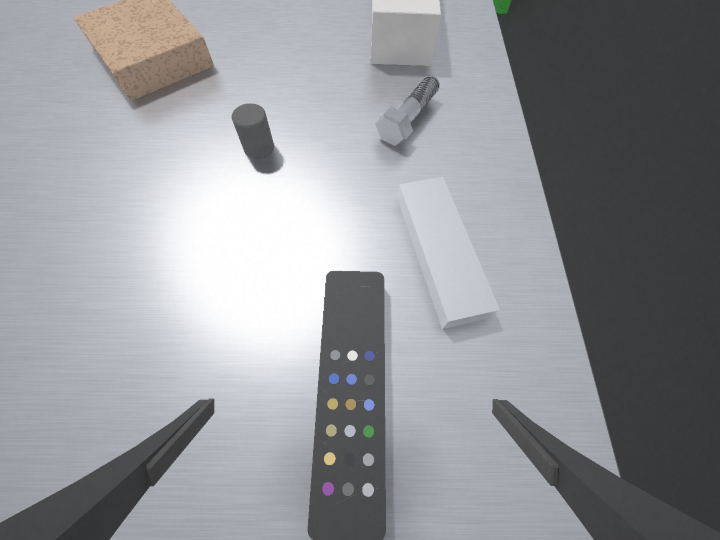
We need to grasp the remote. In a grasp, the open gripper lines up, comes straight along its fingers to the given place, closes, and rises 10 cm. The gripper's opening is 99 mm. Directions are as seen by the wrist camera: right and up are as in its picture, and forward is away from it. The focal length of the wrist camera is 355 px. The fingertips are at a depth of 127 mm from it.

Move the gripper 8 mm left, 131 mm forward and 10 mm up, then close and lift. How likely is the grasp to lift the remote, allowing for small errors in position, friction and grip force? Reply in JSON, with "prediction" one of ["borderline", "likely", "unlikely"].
{"prediction": "borderline"}
